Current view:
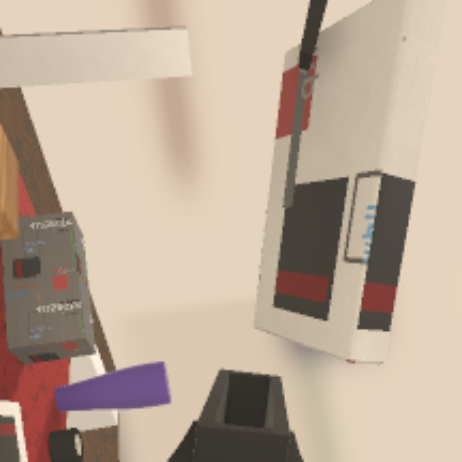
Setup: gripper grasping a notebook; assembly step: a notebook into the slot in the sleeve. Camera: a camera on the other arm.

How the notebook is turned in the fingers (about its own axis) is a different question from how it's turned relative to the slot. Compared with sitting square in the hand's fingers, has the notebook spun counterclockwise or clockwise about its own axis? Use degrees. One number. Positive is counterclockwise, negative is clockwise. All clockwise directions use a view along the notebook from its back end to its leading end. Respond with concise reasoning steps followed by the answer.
Across its leading end, its midline runs from (295,343) to (324,344)
Square in the fingers, that would run from (293,341) to (326,346)
So it's rolled about 27° counterclockwise
=> 27
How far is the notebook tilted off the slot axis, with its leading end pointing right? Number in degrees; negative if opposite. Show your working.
Leading end at (309,343)
50 mm back along its center line: (333,179)
If it were straight, that would be at (333,179)
The difference has a component of 0.0 px left
At about 3.34 px/mm, that's 0.0 / 3.34 = 0.0 mm
Its back end leans asin(0.0 / 50) = 0° that way
=> 0
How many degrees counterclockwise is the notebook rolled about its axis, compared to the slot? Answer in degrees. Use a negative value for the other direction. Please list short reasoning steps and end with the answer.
Across its leading end, its midline runs from (295,343) to (324,344)
Matched to the slot, that would run from (293,341) to (326,346)
So it's rolled about 27° counterclockwise
=> 27
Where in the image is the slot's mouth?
(247,395)
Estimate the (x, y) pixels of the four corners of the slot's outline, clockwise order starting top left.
(229,372), (270,377), (274,429), (213,422)
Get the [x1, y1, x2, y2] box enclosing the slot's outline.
[213, 372, 274, 429]
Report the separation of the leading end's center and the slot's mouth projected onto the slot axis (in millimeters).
17.1
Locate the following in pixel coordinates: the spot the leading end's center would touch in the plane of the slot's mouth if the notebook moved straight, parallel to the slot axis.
(302,395)
